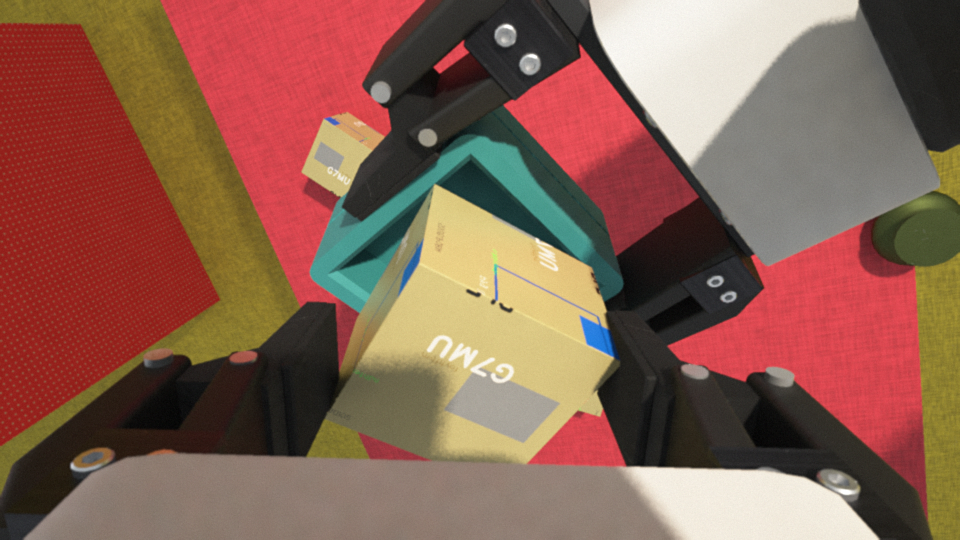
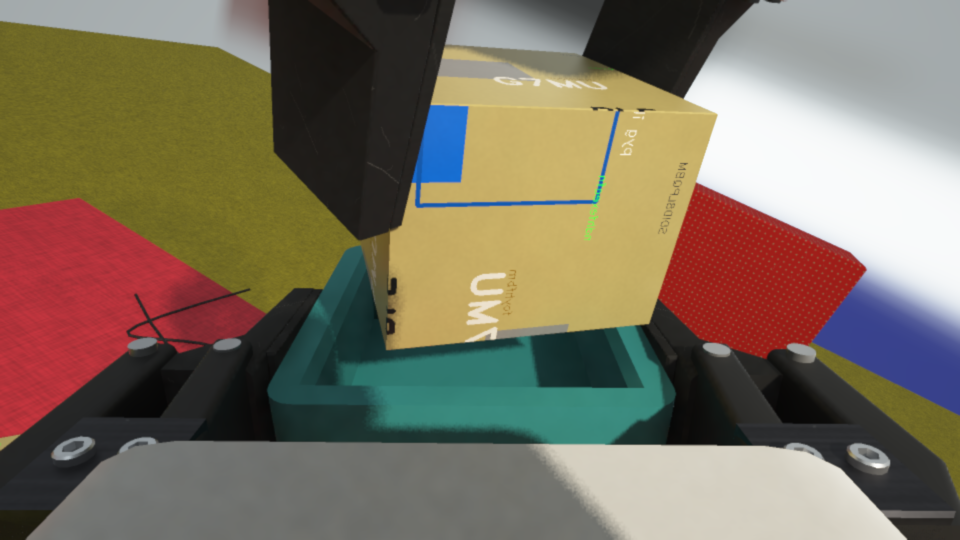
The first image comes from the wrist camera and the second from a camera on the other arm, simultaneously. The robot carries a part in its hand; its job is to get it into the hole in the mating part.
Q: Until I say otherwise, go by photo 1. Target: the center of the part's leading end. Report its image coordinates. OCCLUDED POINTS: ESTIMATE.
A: (470, 293)

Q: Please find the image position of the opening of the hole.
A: (466, 280)

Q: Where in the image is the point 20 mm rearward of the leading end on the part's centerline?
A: (469, 337)

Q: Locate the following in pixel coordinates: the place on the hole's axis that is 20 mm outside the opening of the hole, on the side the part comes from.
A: (464, 326)

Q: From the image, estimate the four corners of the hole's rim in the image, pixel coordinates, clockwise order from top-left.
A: (335, 275), (470, 162), (597, 285), (463, 366)

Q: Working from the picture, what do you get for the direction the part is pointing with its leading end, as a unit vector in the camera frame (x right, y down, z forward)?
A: [0.01, -0.52, 0.85]

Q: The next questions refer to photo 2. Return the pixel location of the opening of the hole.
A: (472, 304)

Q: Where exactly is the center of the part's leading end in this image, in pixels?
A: (485, 265)

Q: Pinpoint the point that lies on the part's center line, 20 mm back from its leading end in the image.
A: (497, 177)

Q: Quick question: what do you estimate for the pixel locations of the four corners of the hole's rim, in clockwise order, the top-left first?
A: (369, 254), (576, 256), (630, 381), (313, 378)

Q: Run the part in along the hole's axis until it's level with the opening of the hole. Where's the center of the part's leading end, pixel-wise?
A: (484, 314)

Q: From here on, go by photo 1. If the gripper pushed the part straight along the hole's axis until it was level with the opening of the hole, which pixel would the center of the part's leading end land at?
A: (471, 267)

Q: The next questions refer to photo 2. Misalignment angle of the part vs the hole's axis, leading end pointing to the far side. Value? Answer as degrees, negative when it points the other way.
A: 6

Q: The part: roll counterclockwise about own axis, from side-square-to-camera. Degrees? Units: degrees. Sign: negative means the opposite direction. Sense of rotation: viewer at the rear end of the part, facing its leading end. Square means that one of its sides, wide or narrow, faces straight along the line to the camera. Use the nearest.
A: 21

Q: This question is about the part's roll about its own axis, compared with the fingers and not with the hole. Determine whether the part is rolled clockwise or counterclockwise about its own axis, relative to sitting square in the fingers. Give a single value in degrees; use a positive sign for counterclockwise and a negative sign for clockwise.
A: -28

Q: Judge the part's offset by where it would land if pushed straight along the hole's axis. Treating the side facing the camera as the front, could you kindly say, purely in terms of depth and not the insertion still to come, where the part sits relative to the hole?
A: In front of it

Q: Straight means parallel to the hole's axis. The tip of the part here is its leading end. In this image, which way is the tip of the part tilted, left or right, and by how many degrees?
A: Left, 6 degrees

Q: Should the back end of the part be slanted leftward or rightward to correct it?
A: It should be slanted leftward.

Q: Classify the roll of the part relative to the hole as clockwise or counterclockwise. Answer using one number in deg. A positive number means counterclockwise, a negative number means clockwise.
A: 17

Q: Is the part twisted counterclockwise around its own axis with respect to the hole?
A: yes

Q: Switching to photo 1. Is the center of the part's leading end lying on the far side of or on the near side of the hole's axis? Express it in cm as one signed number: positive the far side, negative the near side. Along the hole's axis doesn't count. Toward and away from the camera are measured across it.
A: -0.5

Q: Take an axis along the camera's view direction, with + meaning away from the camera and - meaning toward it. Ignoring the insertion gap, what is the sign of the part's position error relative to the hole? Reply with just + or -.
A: -
